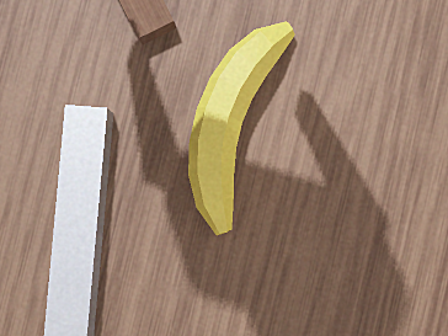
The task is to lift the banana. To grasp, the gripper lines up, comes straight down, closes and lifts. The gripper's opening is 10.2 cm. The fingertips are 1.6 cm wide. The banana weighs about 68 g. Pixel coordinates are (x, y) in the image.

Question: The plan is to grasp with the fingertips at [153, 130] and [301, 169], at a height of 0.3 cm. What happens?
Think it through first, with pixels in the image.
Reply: Way in: clear.
The fingers overlap it by 2.4 cm from their tips.
Width at the pads: 3.3 cm
Once gripped, the pads press on it about 5° from head-on.
Weight: about 68 g
Center of mass: [228, 118], 2.0 cm horizontally from the middle of where it's gripped
The pads can hold that.
Answer: It's held firmly, and lifts cleanly.
